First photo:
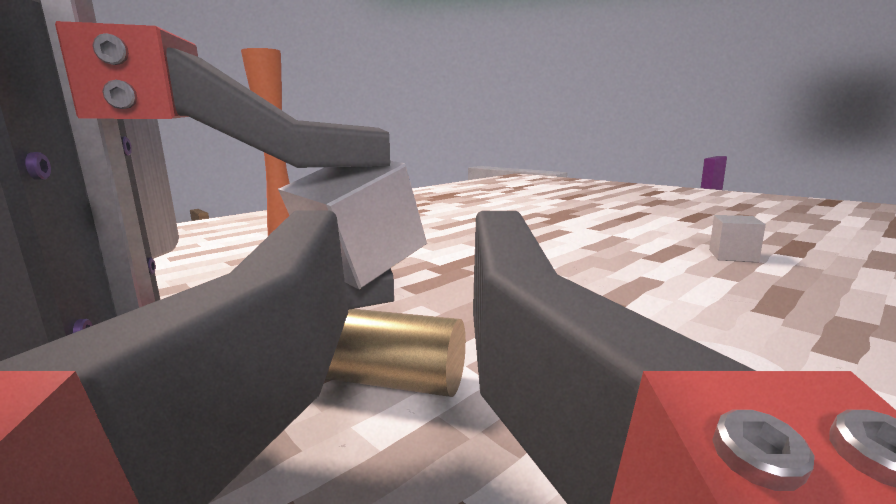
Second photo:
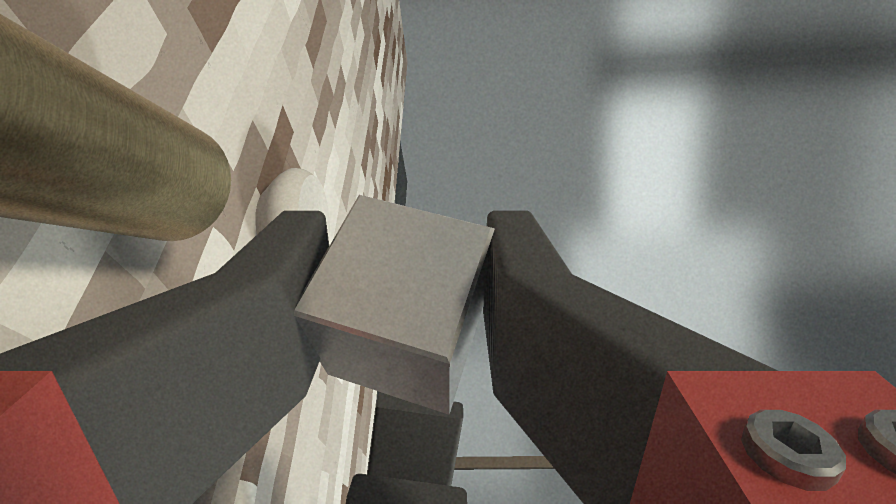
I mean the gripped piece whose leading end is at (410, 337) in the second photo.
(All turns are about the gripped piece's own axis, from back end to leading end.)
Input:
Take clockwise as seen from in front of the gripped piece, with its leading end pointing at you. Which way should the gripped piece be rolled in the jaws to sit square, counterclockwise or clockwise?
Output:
Clockwise
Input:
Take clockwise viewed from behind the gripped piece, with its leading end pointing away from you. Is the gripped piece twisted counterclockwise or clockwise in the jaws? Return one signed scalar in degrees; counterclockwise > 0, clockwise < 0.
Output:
-17.8
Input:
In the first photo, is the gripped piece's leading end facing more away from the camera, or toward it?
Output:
Toward
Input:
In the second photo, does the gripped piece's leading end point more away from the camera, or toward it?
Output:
Away
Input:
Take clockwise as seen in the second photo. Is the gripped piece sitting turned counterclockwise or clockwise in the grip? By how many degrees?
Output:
17.8° clockwise
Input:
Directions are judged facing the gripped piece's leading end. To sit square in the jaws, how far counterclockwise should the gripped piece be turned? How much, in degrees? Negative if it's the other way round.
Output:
-17.8
